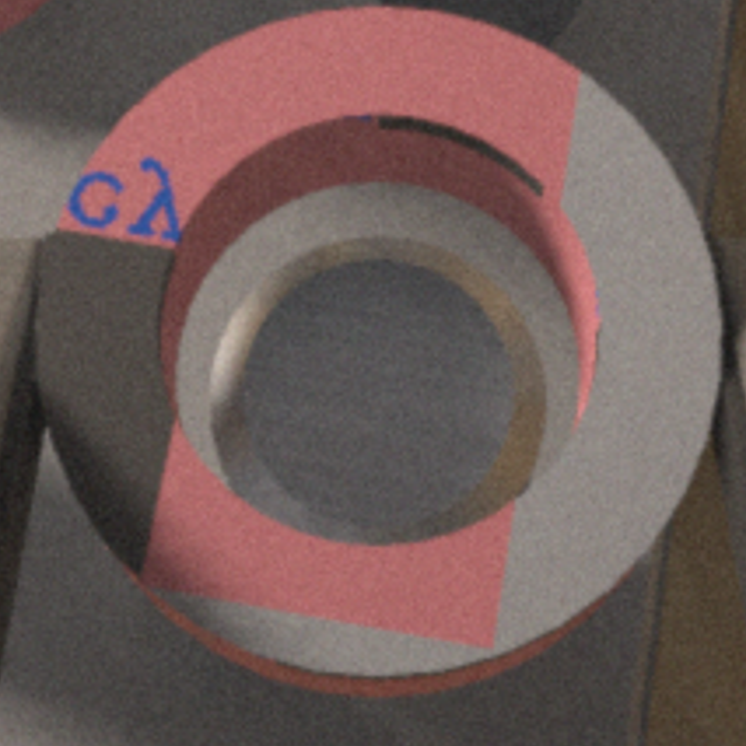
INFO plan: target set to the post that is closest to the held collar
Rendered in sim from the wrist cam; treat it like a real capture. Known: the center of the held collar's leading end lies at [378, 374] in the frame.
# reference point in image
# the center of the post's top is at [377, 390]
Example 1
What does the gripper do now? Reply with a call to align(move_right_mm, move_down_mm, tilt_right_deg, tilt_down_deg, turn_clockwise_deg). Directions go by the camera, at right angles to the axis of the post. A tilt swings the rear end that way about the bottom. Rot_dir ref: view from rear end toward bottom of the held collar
align(0.0, 0.2, 0, 0, 0)

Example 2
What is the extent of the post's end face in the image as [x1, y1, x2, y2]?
[242, 259, 513, 527]

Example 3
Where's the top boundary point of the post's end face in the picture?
[377, 259]

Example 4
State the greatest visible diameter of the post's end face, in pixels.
272

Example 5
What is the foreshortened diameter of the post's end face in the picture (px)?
266

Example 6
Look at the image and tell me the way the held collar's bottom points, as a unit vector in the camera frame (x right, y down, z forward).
[0.00, 0.36, 0.93]

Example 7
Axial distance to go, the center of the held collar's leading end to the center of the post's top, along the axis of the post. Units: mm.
Hard to tell from nearly end-on: probably 0 to 9 mm. A side view would help.

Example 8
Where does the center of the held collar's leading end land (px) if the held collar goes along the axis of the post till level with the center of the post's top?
[378, 386]

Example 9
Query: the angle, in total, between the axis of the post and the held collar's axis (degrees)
0
